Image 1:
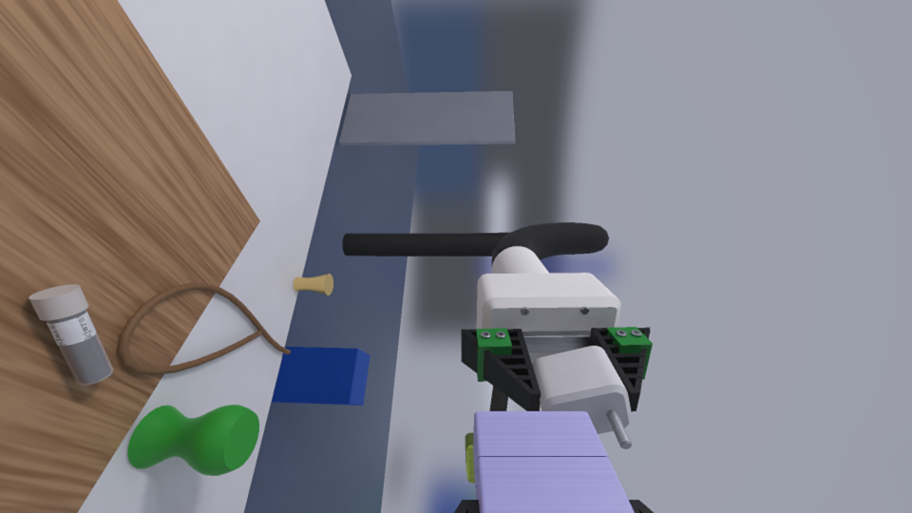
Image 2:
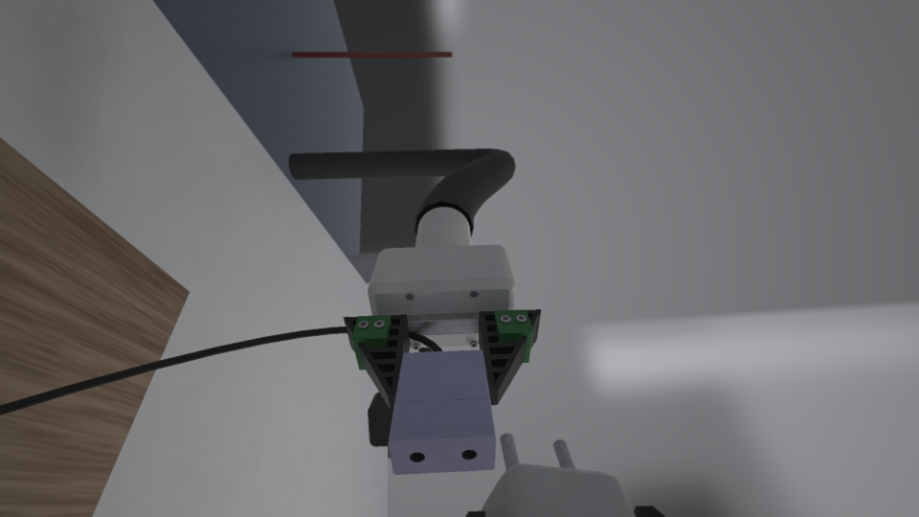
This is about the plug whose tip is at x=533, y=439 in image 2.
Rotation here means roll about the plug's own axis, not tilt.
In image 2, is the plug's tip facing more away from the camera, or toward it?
Away

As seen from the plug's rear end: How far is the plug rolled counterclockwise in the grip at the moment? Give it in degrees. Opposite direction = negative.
-19

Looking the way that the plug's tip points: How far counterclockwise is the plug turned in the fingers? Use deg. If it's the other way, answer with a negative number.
-19

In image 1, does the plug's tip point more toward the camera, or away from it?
Toward

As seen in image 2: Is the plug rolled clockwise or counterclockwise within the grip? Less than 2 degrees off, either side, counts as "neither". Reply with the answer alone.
Clockwise
